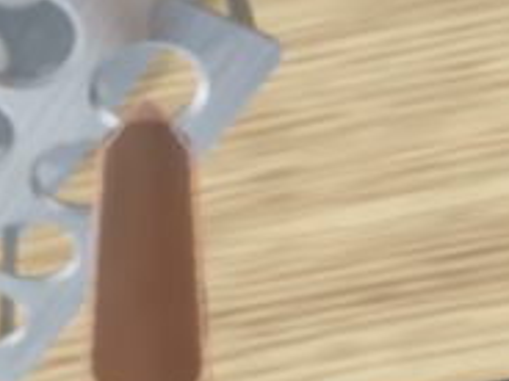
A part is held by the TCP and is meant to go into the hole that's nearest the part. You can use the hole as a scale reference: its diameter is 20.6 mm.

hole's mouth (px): x=148, y=90
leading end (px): x=146, y=108
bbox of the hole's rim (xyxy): [98, 49, 198, 127]
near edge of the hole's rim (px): x=143, y=50
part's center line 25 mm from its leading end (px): x=146, y=190
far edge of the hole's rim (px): x=153, y=127
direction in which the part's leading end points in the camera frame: [0.00, -0.57, 0.82]
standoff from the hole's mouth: 6.8 mm
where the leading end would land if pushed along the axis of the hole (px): x=143, y=86

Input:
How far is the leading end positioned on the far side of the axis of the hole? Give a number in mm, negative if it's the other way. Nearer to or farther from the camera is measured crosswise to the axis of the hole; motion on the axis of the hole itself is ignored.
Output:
-1.0

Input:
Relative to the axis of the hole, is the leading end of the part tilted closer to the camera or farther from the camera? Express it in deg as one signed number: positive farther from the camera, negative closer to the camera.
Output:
7

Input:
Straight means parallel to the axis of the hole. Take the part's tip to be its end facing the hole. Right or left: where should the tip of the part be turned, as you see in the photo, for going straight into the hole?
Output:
left

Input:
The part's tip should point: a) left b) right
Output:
a
